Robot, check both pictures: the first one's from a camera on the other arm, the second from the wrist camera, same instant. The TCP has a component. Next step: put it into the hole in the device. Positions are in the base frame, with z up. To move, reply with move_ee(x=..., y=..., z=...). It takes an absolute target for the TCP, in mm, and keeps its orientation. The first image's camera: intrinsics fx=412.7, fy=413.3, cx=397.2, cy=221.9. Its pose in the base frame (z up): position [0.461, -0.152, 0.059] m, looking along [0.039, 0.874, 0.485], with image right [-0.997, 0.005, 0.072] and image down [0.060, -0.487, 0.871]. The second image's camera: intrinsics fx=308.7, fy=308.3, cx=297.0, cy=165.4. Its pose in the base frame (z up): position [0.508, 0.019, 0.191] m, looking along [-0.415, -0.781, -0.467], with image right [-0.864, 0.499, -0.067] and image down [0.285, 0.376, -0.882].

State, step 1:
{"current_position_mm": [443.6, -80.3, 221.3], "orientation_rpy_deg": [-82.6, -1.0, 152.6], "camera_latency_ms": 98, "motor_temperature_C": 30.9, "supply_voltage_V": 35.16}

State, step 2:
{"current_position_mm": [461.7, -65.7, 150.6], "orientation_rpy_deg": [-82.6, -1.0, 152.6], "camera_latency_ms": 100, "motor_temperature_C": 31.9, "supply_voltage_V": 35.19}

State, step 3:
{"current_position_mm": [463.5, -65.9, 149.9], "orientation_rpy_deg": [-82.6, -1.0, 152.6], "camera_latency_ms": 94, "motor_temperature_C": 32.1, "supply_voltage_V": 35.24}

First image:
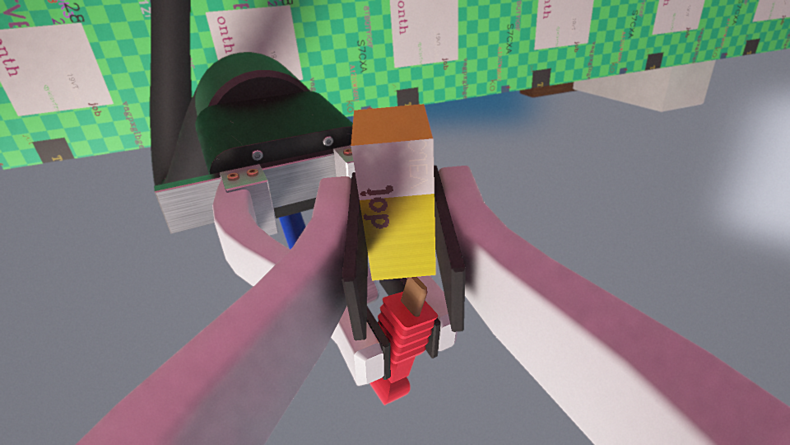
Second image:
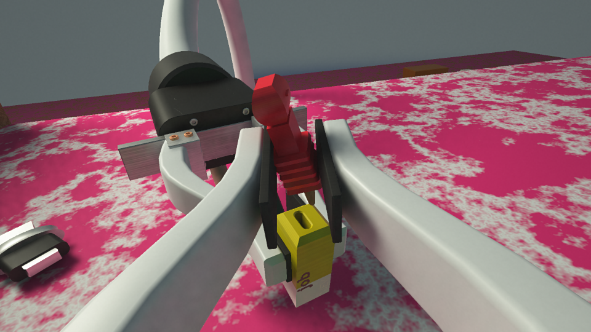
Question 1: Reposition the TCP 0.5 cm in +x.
move_ee(x=468.5, y=-65.9, z=149.9)
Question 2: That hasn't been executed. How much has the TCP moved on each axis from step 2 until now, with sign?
[1.8, -0.2, -0.7]
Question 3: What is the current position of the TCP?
[463.5, -65.9, 149.9]
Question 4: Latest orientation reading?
[-82.6, -1.0, 152.6]
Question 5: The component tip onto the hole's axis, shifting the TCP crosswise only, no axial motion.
move_ee(x=468.3, y=-64.5, z=149.7)
